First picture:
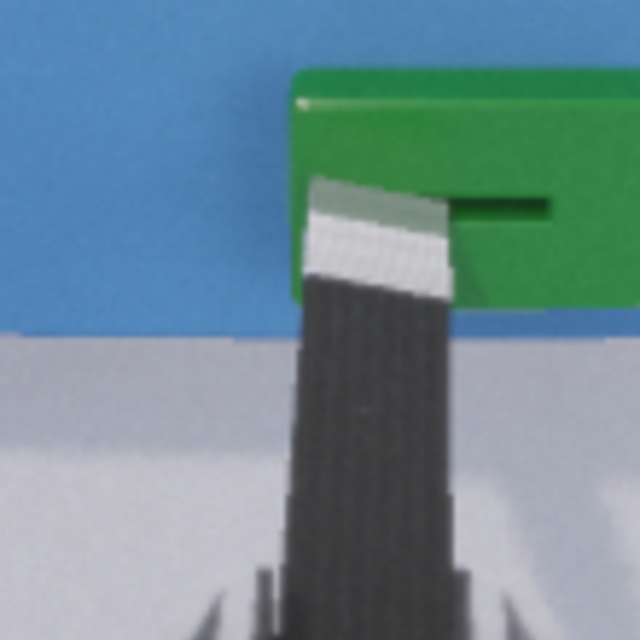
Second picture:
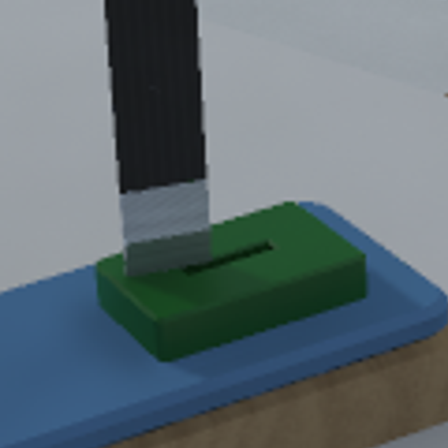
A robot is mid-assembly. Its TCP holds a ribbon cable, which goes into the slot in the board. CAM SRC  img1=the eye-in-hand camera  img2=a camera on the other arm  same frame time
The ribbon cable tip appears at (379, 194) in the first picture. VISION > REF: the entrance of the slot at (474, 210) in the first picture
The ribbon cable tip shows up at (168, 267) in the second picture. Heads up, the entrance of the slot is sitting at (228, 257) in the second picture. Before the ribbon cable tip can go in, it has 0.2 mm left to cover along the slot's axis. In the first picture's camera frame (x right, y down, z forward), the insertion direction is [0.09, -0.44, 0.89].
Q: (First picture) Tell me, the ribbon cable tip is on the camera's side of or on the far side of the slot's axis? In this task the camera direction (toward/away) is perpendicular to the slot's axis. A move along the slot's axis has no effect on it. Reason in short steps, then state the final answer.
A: The first picture: leading end at (379, 194), slot at (474, 210)
The second picture: leading end at (168, 267), slot at (228, 257)
Let g be the gap along the axis, d the offset away from the first picture's camera, and s the offset to the right in the first picture
s ≈ -6.2 mm
In the first picture it looks -1.7 mm out along the axis: 0.51 g + 0.86 d + 0.04 s = -1.7
In the second picture it looks -0.5 mm out along the axis: 0.89 g - 0.41 d + 0.22 s = -0.5
Solving: g = 0.2 mm, d = -1.8 mm
Final answer: Camera's side

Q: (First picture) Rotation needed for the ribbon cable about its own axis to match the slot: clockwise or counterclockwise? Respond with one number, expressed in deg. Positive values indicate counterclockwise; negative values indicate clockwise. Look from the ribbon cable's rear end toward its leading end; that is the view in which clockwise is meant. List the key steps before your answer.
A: Across its leading end, its midline runs from (311, 181) to (446, 207)
Matched to the slot, that would run from (309, 193) to (448, 194)
So it's rolled about 13° clockwise
Final answer: 13

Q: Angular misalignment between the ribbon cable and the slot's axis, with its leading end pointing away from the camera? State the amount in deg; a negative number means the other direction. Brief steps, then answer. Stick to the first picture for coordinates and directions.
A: If it were straight, the ribbon cable would be seen about 30° from end-on
It's seen about 36° from end-on
Its rear end leans 36 - 30 = 6° away from the camera, so its leading end points towards the camera
Final answer: -6

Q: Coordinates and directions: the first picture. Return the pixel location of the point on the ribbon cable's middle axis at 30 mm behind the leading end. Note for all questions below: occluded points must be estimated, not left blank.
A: (369, 516)

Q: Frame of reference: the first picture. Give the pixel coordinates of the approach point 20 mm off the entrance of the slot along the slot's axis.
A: (488, 386)

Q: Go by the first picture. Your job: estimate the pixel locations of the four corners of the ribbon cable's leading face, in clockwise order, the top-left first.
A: (312, 176), (447, 202), (445, 211), (310, 185)

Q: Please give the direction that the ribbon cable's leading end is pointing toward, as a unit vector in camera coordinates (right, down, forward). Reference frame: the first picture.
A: [0.10, -0.53, 0.85]

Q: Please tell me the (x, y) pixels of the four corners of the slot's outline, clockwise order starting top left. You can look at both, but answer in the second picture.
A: (181, 267), (267, 240), (275, 246), (189, 274)

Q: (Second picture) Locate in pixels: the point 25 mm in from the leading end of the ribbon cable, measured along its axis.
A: (154, 56)

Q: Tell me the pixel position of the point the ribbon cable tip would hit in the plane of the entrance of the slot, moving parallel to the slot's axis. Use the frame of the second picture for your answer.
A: (168, 268)

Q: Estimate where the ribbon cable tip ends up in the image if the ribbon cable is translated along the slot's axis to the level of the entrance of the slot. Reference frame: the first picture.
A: (379, 192)
